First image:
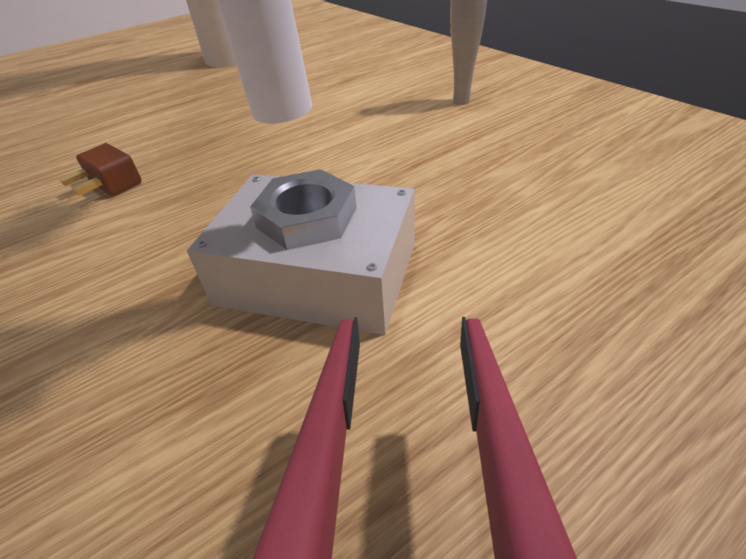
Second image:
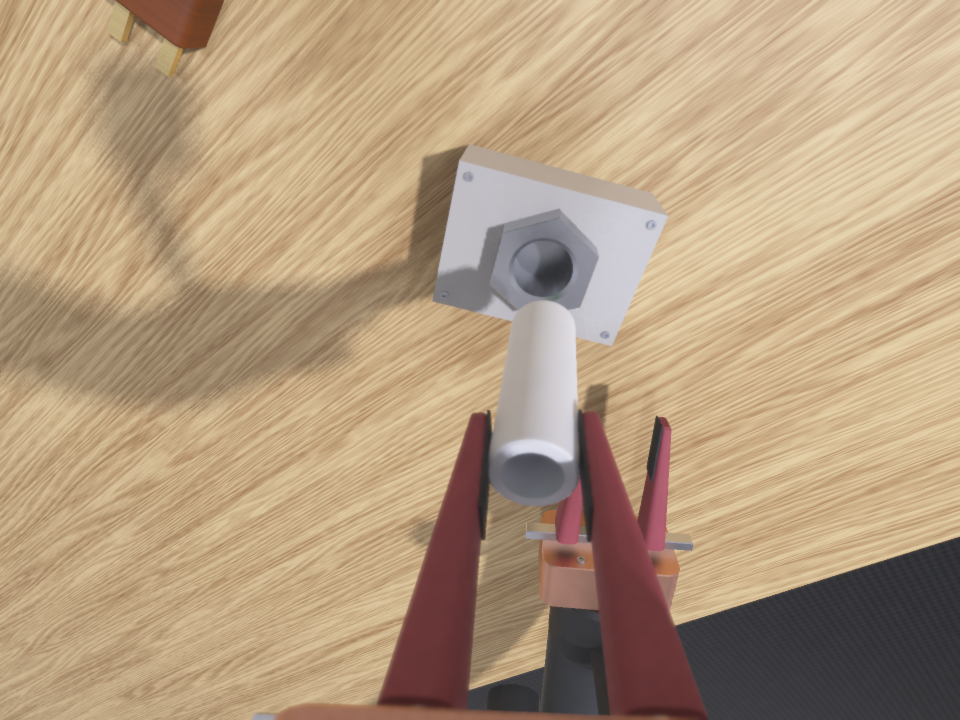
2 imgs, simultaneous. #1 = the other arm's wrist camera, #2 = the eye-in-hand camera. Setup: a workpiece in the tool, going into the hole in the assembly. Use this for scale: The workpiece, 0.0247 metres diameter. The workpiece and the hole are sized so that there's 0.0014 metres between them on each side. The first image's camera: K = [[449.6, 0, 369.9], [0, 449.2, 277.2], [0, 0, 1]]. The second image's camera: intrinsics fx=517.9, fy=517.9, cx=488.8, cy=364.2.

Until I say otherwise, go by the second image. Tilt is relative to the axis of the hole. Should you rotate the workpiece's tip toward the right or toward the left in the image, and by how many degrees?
Toward the left, 2°
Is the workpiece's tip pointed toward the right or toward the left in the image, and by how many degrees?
Toward the right, 2°
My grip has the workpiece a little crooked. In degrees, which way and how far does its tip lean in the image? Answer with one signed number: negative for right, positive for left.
-2°
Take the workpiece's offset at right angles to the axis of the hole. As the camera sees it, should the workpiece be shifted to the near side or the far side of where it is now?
the near side
